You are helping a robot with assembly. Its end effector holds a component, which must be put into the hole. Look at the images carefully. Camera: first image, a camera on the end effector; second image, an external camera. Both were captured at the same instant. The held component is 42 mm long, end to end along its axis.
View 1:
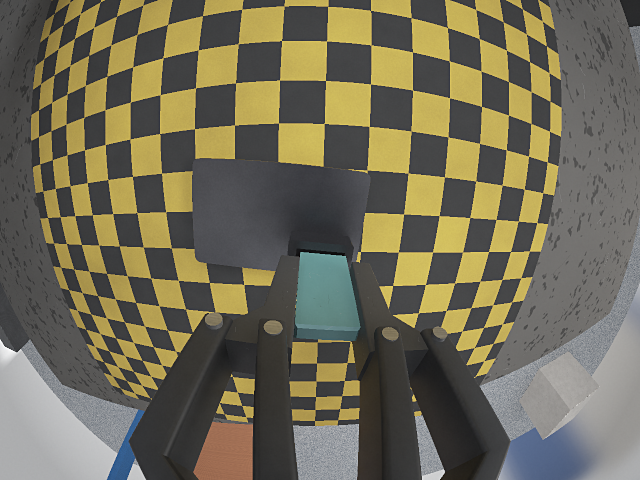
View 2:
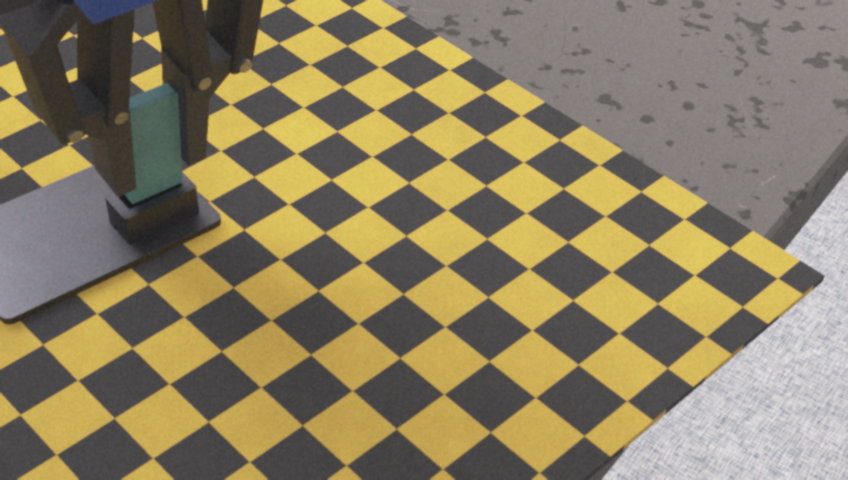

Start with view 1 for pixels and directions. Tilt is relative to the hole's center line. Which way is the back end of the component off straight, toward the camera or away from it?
Away from the camera, by 7°.
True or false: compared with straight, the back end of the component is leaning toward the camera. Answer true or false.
false
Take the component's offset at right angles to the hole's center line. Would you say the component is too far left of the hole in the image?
No
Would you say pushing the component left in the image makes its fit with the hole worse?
No
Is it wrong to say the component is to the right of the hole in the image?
No
